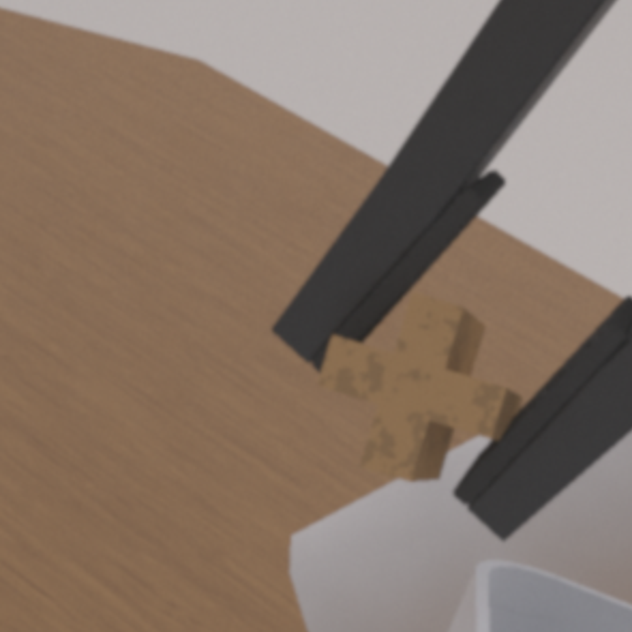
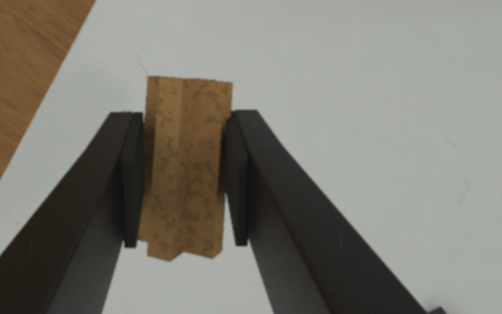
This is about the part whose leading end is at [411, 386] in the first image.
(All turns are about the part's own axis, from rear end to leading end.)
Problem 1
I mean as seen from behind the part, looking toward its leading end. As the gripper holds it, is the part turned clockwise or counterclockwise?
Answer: clockwise
